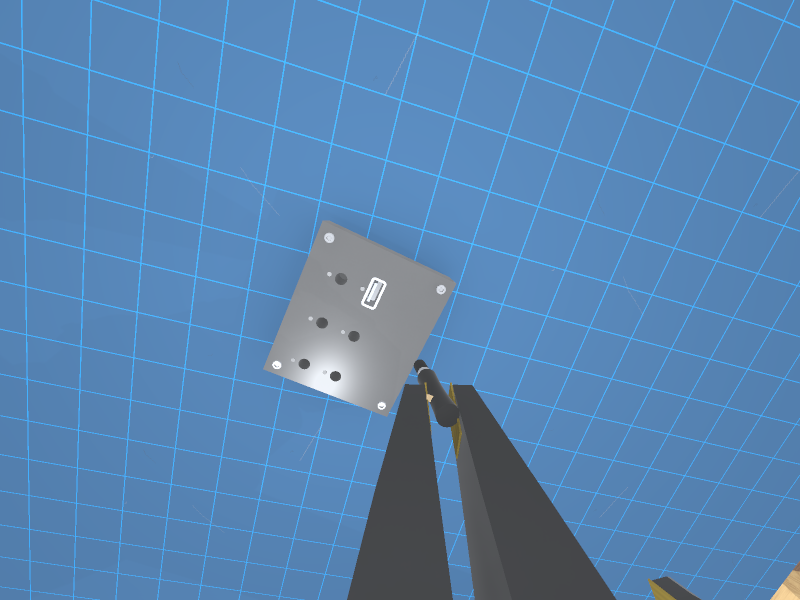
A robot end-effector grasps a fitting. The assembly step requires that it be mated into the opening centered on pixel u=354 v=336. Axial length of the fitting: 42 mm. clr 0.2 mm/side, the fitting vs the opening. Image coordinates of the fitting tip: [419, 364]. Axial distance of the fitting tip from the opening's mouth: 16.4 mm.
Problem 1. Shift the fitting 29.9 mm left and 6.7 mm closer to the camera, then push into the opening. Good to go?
No. Tilt the fitting's tail end 6° left and 5° farther from the camera, pivoting on its tip. Then make that move, and guide it straight in.
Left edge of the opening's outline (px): [348, 336]
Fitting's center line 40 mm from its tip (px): [446, 412]
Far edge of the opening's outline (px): [354, 341]
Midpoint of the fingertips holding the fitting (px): [437, 394]
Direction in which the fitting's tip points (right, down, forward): [-0.15, -0.17, 0.97]
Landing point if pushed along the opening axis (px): [415, 349]
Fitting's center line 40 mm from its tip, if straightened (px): [432, 422]
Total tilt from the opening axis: 8°
